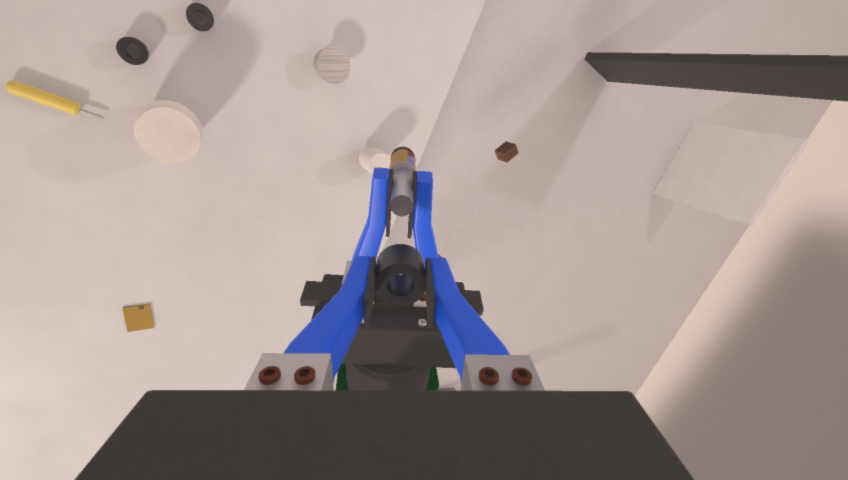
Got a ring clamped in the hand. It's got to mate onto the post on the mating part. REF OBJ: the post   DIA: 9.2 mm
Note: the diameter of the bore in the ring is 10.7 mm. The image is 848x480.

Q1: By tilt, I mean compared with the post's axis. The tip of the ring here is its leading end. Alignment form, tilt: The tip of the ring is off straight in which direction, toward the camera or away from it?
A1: The tip is off straight by 3° toward the camera.
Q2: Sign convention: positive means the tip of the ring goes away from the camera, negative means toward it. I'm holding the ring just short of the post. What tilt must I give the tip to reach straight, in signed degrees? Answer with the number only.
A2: 3
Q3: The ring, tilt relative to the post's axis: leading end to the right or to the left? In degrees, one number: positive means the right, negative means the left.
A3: -2
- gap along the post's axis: 3.1 mm
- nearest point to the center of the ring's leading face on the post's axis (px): (401, 208)
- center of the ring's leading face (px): (400, 264)
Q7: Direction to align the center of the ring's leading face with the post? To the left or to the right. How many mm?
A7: 0.0 mm
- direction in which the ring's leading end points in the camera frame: [-0.06, -0.48, 0.88]
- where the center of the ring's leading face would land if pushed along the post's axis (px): (400, 260)
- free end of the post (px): (401, 205)
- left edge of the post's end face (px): (390, 205)
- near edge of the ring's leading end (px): (400, 243)
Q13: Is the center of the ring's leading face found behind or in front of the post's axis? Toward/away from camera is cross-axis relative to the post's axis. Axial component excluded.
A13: behind
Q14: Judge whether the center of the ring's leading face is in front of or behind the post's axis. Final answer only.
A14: behind
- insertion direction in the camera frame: [-0.04, -0.44, 0.90]
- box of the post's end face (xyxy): [390, 195, 413, 216]
